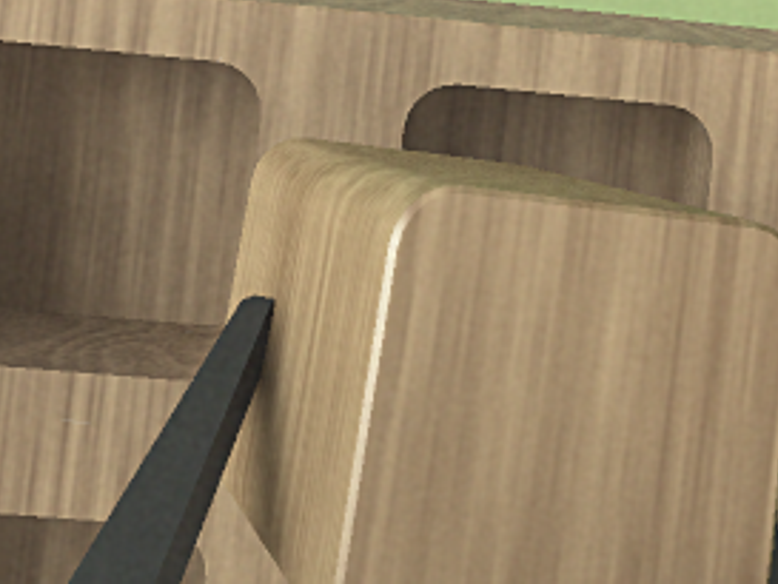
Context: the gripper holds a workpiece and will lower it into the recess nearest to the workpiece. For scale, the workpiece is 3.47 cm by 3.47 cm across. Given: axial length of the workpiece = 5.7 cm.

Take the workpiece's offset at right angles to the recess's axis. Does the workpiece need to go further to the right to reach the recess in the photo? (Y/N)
Y
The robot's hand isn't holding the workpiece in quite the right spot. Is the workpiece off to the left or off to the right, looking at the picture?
It's off to the left.
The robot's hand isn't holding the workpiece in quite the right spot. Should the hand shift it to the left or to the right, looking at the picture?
It should shift it to the right.
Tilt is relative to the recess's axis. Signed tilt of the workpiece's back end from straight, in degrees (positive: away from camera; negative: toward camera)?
-8°
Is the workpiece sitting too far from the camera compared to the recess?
Yes
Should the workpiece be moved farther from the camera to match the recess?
No
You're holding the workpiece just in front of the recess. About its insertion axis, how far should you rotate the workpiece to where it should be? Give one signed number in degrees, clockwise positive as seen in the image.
-4°
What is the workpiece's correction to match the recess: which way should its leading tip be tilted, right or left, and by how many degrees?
Right, 17 degrees
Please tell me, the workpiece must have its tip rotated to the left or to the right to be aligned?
To the right.
